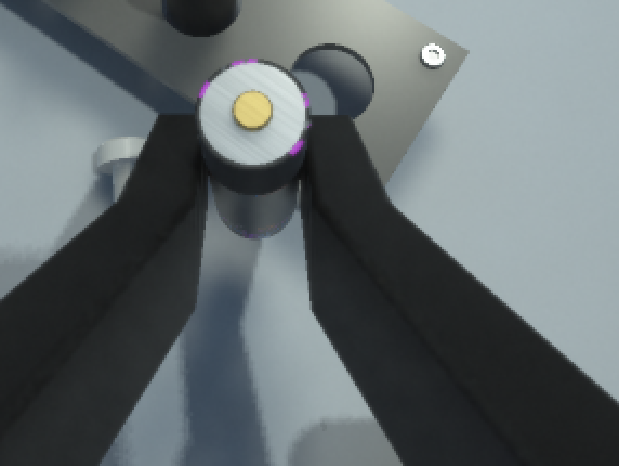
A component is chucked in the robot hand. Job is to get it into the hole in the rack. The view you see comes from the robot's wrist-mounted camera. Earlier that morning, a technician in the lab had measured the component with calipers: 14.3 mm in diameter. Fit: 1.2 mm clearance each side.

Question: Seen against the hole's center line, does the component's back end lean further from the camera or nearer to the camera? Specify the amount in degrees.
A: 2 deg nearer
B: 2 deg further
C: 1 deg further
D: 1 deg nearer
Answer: A

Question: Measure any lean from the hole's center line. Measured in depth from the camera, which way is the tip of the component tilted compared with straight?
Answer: Away from the camera

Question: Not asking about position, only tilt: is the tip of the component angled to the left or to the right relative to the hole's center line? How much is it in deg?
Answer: 1 deg right

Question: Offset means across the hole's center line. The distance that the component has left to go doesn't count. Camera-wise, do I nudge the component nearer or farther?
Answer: farther

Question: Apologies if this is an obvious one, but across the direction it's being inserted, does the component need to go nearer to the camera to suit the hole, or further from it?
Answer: further
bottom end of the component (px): (255, 198)
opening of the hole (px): (331, 82)
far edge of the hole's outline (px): (337, 44)
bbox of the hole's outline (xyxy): [288, 43, 374, 124]
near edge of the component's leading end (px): (247, 238)
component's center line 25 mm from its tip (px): (254, 163)
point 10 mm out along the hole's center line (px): (336, 62)
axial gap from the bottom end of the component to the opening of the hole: 5 mm
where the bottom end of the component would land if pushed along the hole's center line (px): (255, 204)
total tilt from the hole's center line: 2 deg
